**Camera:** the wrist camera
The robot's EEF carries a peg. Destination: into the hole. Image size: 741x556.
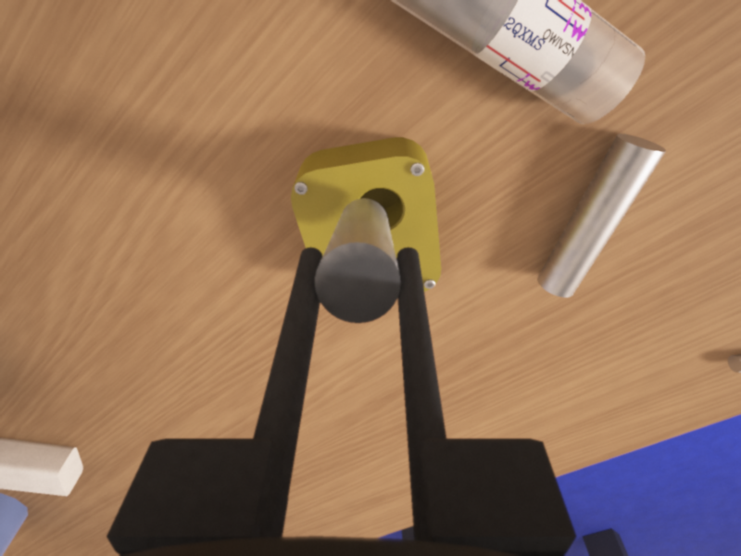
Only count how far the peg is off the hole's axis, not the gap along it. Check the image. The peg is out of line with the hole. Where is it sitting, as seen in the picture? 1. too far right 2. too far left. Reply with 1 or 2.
2
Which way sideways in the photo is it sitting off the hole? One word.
left
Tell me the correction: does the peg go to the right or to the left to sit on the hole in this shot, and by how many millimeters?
To the right, 5.8 millimeters
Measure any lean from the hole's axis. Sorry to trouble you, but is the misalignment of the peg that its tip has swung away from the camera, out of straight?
Yes
